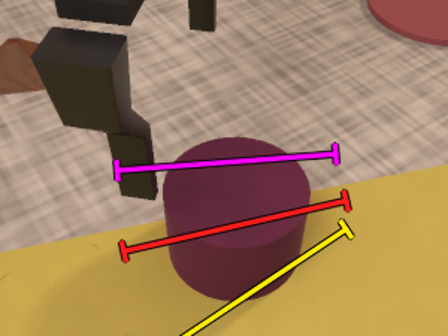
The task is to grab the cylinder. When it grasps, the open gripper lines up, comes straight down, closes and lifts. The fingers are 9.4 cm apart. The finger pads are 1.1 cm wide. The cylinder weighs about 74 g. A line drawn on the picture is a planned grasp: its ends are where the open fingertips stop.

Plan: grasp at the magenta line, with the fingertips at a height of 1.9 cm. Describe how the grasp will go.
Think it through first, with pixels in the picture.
Open fingertips: (117, 170) and (335, 154)
Way in: clear.
The fingers overlap it by 1.6 cm from their tips.
They meet a corner or a slope.
That's too steep for friction to hold.
Answer: It slips out as the fingers close.
